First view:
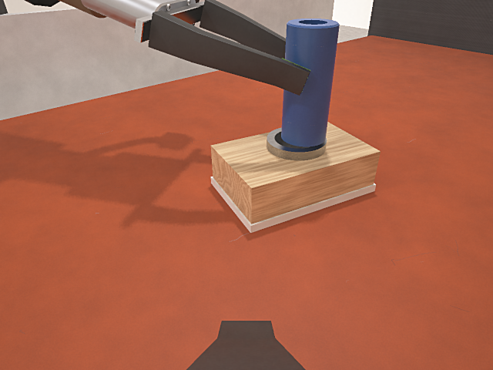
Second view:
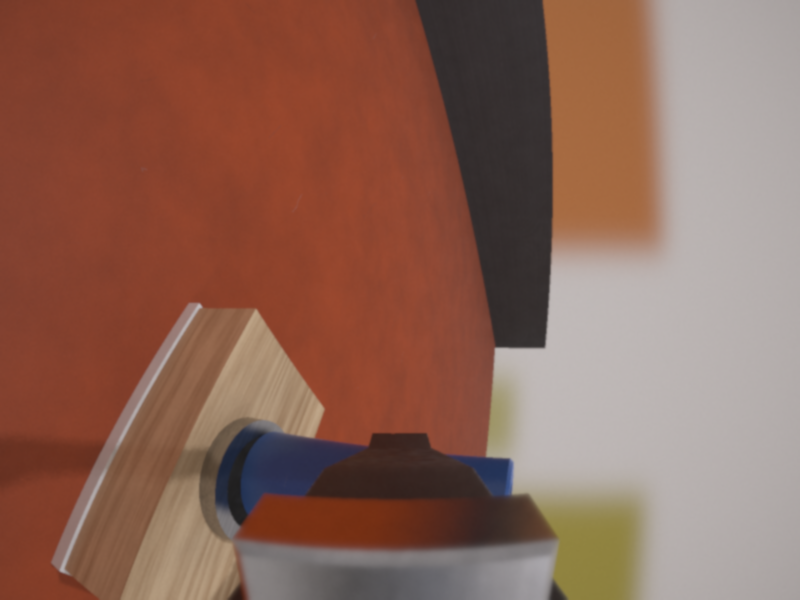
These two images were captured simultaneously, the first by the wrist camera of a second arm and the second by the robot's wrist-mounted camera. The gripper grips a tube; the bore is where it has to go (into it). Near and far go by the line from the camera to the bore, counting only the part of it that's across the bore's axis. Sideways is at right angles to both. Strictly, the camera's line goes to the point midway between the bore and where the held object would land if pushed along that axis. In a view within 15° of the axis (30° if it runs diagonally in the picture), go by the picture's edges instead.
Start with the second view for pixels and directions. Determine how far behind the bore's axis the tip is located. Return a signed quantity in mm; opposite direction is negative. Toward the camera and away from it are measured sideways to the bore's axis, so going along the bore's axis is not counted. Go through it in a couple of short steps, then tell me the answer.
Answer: The second view: tip at [270, 477], bore at [259, 484]
The first view: tip at [303, 136], bore at [296, 138]
Let g be the gap along the axis, d the offset away from the second view's camera, and s the offset downward in the second view
s ≈ -3.7 mm
In the second view it looks 3.9 mm out along the axis: 0.82 g + 0.57 d + 0.01 s = 3.9
In the first view it looks 1.7 mm out along the axis: 0.9 g - 0.28 d - 0.32 s = 1.7
Solving: g = 1.9 mm, d = 4.2 mm
Answer: +4.2
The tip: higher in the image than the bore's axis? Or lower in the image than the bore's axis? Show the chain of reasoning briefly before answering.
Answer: Tip at [270, 477], bore at [259, 484]
Gap along the axis ≈ 1.9 mm
Pushed straight in, it lands at [266, 476]
Its miss has a component of 9.1 px toward the top of the picture
Scale that way ≈ 2.44 px/mm
Offset = 9.1 / 2.44 = 3.7 mm
Answer: Higher
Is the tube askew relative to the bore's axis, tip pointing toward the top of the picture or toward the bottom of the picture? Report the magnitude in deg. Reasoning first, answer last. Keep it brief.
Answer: Tip at [270, 477]
10 mm back along its center line: [291, 482]
If it were straight, that would be at [291, 482]
The difference has a component of 0.0 px toward the top of the picture
At about 2.5 px/mm, that's 0.0 / 2.5 = 0.0 mm
Its rear end leans asin(0.0 / 10) = 0° that way
Answer: 0°
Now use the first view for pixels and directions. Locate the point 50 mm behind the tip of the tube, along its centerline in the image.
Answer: [308, 78]
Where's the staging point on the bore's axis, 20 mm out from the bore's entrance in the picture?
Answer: [298, 116]
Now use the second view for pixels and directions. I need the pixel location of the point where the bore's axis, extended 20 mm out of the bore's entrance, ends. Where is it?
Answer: [302, 494]
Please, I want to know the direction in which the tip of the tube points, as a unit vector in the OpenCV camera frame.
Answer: [-0.95, 0.00, 0.31]
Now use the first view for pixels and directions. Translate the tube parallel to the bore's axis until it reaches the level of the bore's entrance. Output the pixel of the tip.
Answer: [303, 138]
